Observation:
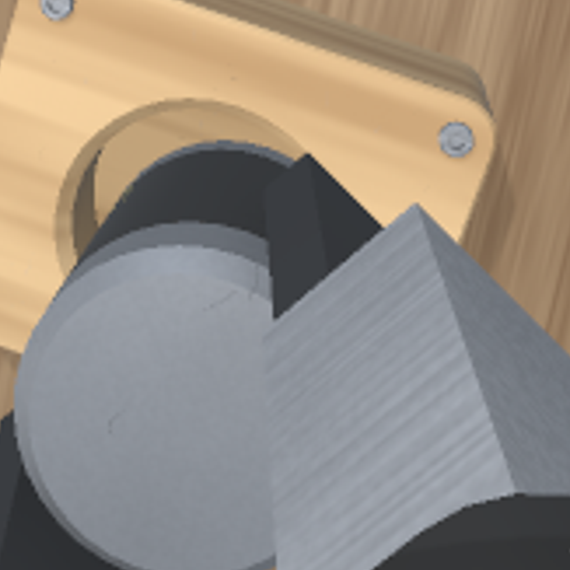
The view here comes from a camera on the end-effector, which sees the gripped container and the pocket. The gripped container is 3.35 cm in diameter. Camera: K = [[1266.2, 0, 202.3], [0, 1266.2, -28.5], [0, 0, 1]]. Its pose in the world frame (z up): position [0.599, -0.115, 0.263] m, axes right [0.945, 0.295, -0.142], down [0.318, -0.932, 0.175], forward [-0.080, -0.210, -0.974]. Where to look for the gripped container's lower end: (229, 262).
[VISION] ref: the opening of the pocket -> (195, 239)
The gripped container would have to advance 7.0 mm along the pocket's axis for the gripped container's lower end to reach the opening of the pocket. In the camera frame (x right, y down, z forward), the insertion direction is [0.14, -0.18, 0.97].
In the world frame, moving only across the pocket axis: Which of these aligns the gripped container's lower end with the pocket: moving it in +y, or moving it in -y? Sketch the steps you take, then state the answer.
Move right ≈ -5.3 mm, along [1.00, -0.01, 0.00]
Move away from the camera ≈ 1.6 mm, along [-0.01, -1.00, 0.00]
y: -5.3 × -0.01 + 1.6 × -1.0 = -1.5 mm
=> -y
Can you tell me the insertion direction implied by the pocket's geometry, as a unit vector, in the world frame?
[0.00, 0.00, -1.00]
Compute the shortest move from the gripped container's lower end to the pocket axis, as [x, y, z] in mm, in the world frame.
[-5.3, -1.6, 0.0]
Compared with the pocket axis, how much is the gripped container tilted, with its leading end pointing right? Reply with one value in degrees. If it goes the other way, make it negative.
0
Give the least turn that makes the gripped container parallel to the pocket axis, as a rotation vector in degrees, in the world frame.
[5, 0, 0]
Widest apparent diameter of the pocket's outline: 262 px
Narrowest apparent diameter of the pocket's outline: 242 px
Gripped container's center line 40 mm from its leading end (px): (193, 390)
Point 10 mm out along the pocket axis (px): (184, 268)
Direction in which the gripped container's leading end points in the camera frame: [0.11, -0.09, 0.99]
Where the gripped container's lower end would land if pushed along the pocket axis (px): (235, 241)
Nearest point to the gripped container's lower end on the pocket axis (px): (187, 259)
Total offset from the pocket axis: 5.5 mm
